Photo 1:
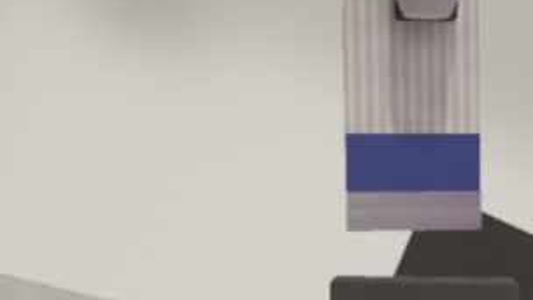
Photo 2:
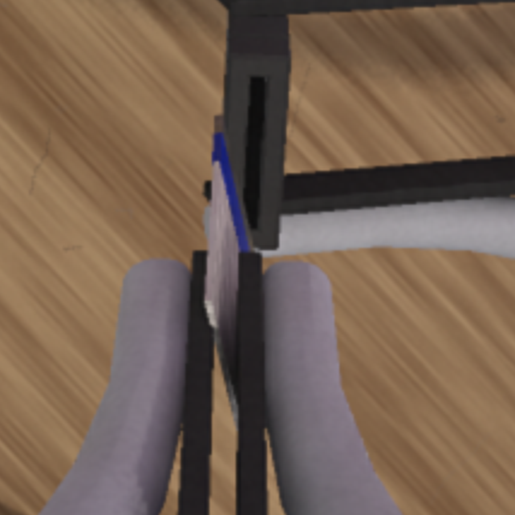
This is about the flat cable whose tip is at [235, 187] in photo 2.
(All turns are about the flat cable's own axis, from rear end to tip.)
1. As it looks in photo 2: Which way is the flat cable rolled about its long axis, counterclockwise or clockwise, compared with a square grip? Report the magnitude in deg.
13° counterclockwise
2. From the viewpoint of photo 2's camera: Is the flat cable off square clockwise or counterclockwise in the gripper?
counterclockwise
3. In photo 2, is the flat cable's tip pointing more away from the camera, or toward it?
away
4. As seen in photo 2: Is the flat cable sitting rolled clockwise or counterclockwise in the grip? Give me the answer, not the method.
counterclockwise
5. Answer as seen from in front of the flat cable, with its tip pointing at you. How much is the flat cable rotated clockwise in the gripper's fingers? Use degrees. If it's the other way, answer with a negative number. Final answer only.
13
